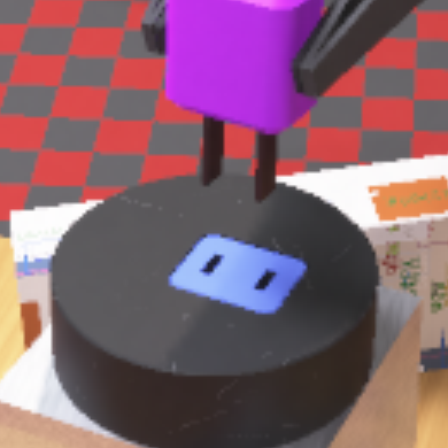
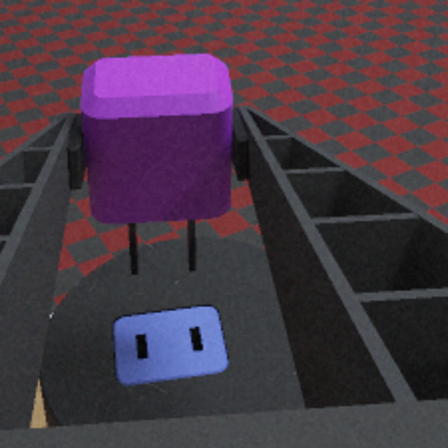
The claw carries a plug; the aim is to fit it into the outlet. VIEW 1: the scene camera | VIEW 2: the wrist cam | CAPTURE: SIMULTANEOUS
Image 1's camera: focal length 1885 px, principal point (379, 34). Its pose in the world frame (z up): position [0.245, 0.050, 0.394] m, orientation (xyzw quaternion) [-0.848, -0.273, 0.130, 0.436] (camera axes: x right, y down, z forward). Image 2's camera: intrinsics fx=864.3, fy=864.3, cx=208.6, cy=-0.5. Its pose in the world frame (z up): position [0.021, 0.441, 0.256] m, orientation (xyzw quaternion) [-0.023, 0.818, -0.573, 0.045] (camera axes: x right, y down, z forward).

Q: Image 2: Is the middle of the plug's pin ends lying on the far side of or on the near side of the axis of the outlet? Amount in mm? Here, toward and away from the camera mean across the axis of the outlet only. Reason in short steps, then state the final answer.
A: Image 2: tip at (163, 263), outlet at (169, 342)
Image 1: tip at (238, 188), outlet at (238, 272)
Let g be the gap along the axis, d the offset away from image 2's camera, and s the offset to the right in image 2
s ≈ 0.0 mm
In image 2 it looks 16.5 mm out along the axis: 0.68 g + 0.73 d = 16.5
In image 1 it looks 17.5 mm out along the axis: 0.79 g - 0.54 d + 0.28 s = 17.5
Solving: g = 23.0 mm, d = 1.2 mm
=> Far side, 1.2 mm
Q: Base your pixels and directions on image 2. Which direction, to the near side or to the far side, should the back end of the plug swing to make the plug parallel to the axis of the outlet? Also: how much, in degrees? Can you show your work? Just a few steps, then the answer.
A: If it were straight, the plug would be seen about 48° from end-on
It's seen about 43° from end-on
Its back end leans 48 - 43 = 5° to the near side, so its tip points to the far side
=> Far side, 5°
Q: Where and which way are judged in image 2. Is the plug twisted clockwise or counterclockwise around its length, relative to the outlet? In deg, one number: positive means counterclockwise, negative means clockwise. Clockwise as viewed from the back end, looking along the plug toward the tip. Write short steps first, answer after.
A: Across its tip, its midline runs from (131, 265) to (195, 261)
Matched to the outlet, that would run from (131, 266) to (194, 259)
So it's rolled about 4° clockwise
=> -4
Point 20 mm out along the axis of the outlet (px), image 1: (240, 196)
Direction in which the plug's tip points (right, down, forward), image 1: [-0.07, 0.90, 0.43]
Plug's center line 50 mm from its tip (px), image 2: (156, 78)
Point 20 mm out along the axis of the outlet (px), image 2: (164, 277)
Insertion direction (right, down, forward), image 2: [0.03, 0.90, 0.43]
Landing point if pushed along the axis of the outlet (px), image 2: (168, 338)
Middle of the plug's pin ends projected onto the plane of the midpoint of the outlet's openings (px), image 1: (236, 275)
